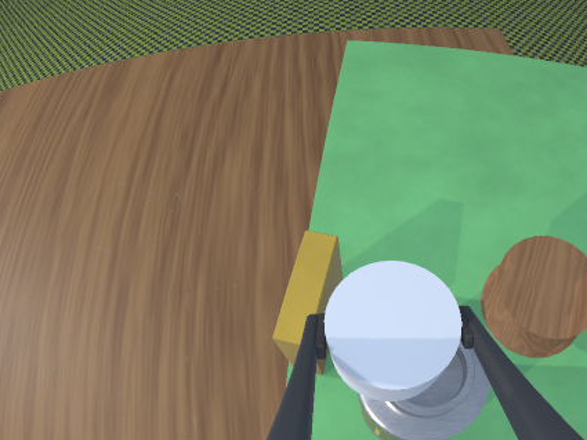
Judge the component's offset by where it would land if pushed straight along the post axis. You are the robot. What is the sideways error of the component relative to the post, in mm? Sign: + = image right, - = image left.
-15 mm
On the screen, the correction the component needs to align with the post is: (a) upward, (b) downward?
(b) downward
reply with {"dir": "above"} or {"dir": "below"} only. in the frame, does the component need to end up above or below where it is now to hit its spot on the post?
{"dir": "below"}
